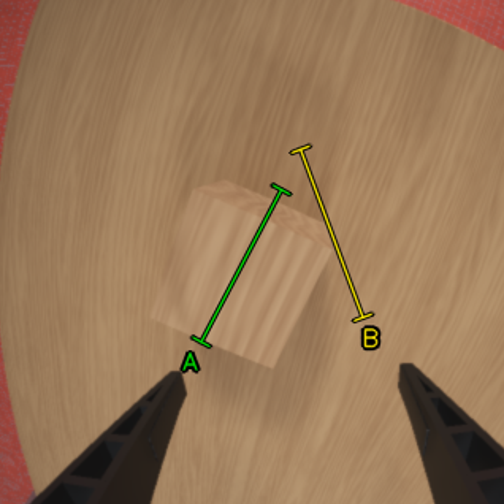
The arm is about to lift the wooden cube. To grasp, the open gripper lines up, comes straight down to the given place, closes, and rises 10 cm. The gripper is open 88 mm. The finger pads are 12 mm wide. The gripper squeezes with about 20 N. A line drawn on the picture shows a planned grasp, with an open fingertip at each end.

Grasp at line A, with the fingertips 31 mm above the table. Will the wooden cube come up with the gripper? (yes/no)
yes
